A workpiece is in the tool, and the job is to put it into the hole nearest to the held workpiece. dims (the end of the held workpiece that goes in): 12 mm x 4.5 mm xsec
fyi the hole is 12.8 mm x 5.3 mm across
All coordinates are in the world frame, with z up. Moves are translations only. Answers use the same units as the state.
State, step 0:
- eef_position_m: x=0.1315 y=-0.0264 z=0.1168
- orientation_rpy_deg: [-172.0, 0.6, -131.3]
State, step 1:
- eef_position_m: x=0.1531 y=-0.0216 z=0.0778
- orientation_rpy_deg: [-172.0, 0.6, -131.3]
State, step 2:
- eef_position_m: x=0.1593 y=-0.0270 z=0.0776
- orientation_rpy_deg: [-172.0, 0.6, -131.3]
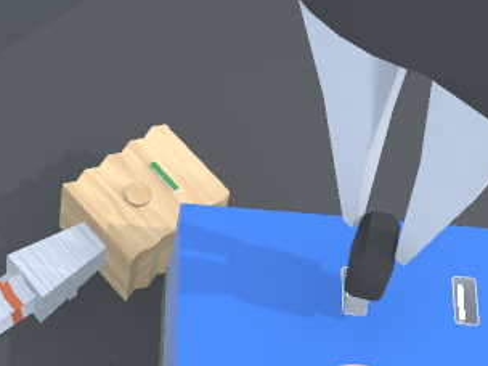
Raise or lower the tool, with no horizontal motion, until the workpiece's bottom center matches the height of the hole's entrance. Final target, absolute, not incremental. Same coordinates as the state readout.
x=0.1593 y=-0.0270 z=0.0732
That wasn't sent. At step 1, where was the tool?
x=0.1531 y=-0.0216 z=0.0778
